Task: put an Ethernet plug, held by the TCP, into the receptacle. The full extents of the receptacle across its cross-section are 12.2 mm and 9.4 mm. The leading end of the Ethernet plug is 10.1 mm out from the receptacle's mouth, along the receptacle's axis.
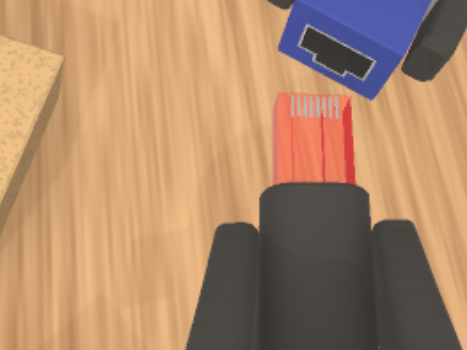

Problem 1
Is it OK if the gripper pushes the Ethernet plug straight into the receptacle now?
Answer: No. Swing the Ethernet plug's back end 27.6° left, pivoting on its leading end. Roll it 2.5° clockwise, as seen from its back end. Then push it straight in.
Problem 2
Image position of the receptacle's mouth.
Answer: (335, 53)
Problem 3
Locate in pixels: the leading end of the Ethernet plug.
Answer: (310, 101)
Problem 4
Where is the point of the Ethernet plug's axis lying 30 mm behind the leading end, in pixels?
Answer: (316, 300)
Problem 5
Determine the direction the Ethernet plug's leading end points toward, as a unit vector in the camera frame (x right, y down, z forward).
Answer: [-0.02, -0.87, 0.49]
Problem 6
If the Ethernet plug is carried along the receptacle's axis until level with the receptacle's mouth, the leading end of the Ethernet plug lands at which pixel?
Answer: (336, 53)
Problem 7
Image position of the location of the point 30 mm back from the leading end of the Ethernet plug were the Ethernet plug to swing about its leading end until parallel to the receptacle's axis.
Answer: (218, 273)
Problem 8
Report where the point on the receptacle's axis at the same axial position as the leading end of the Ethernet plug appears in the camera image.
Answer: (309, 101)
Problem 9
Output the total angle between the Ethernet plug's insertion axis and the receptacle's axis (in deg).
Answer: 27.6°
